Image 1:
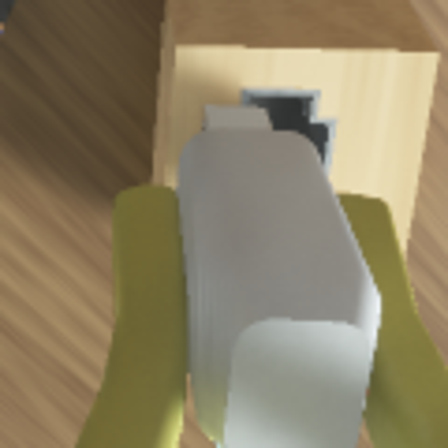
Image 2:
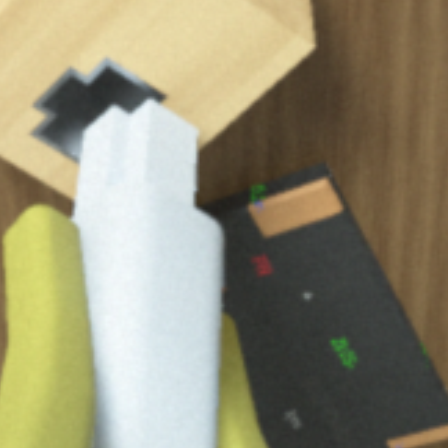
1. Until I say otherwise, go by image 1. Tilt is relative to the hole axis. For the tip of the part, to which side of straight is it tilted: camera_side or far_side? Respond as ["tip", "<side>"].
["tip", "far_side"]
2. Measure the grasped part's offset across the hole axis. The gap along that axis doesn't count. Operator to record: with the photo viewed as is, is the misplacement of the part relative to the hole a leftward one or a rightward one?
Leftward
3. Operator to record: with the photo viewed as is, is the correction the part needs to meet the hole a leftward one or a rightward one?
Rightward
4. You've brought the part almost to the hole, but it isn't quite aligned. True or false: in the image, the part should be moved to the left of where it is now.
False
